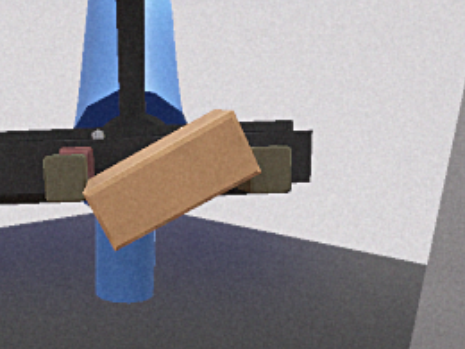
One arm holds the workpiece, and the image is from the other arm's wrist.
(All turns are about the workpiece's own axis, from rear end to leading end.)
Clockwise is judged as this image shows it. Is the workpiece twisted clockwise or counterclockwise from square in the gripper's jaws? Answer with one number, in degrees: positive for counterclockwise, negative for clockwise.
26
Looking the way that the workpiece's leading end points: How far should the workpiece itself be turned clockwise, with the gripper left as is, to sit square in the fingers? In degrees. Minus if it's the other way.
-26
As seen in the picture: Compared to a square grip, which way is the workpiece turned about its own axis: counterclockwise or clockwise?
Counterclockwise
